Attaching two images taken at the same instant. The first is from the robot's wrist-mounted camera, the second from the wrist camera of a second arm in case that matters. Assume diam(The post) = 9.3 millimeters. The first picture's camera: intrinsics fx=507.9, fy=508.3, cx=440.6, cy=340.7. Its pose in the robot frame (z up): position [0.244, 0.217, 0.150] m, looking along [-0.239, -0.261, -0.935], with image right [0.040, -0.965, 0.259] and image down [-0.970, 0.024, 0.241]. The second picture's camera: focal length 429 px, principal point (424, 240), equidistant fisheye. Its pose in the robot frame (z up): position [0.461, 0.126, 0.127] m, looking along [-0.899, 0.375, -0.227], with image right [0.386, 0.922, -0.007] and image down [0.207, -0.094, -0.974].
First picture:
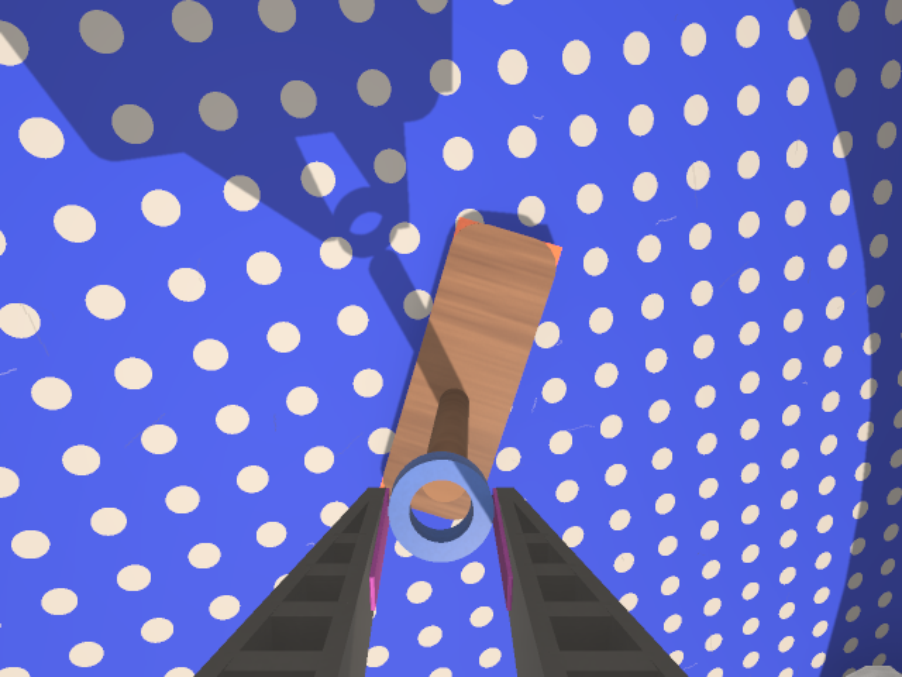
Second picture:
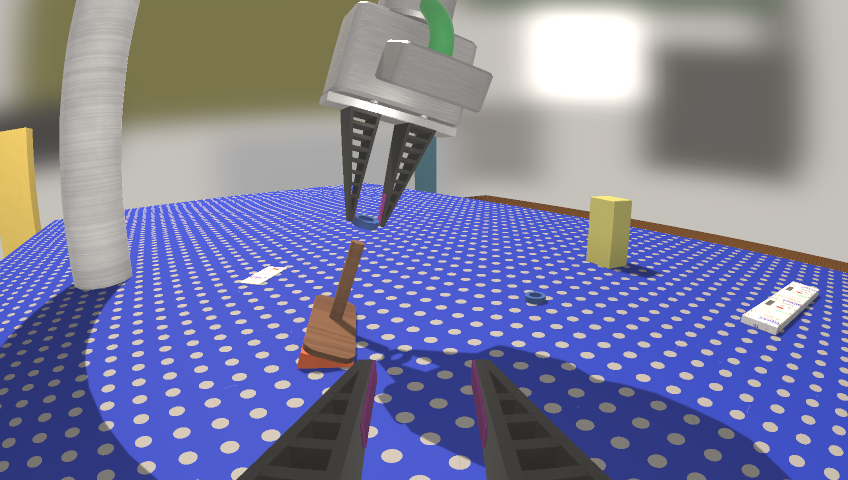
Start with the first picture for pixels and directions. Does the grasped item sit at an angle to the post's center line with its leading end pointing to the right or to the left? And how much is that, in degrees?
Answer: left, 5°
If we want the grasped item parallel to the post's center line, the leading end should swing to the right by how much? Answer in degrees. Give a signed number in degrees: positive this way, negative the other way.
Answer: 5
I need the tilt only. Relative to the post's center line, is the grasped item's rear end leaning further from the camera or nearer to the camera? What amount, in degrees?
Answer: nearer, 5°
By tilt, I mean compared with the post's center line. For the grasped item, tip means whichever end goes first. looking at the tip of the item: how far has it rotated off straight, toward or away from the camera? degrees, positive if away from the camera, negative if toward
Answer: +5°
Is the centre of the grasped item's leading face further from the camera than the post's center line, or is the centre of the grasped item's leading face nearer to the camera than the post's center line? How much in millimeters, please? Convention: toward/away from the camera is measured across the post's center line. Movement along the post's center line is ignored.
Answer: nearer, 1.9 mm
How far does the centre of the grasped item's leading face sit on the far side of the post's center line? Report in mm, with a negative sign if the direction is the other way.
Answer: -1.9
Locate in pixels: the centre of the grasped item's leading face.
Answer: (440, 499)
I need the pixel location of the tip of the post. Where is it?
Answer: (444, 480)
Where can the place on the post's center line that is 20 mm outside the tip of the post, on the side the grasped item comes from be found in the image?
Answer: (437, 533)
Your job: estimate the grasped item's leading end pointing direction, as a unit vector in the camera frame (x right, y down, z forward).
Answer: [-0.03, -0.08, 1.00]
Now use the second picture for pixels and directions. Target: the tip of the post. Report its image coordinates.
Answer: (358, 242)
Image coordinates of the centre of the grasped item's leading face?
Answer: (364, 225)
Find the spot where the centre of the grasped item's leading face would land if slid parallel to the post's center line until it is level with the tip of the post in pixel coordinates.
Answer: (359, 243)
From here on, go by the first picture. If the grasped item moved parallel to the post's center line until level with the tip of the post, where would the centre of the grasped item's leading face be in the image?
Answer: (444, 471)
